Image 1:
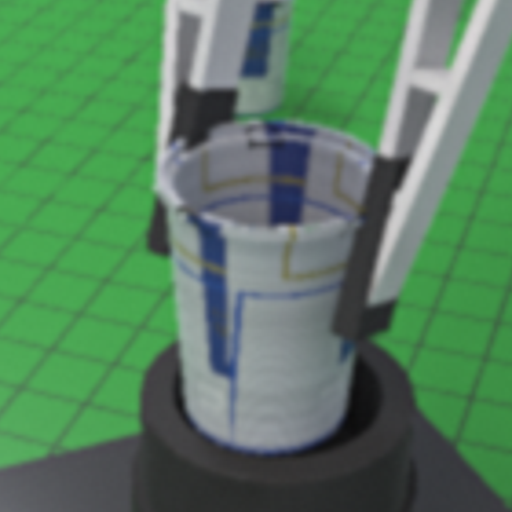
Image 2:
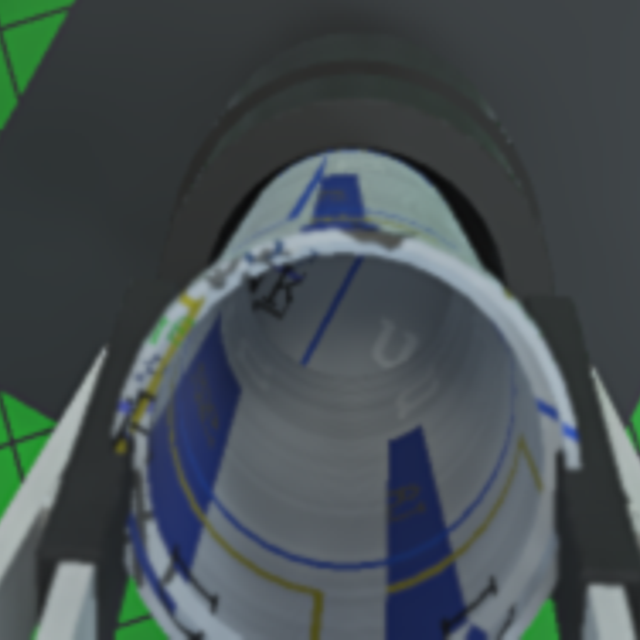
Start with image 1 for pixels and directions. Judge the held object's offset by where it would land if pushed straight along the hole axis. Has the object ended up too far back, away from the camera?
No
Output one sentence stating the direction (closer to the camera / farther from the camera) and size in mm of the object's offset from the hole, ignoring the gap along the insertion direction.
The object is 4.3 mm closer to the camera.
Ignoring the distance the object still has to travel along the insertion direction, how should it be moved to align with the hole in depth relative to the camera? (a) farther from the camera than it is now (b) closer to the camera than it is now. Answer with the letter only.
a
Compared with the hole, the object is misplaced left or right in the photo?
Left
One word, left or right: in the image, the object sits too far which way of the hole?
left
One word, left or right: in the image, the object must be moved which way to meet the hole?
right
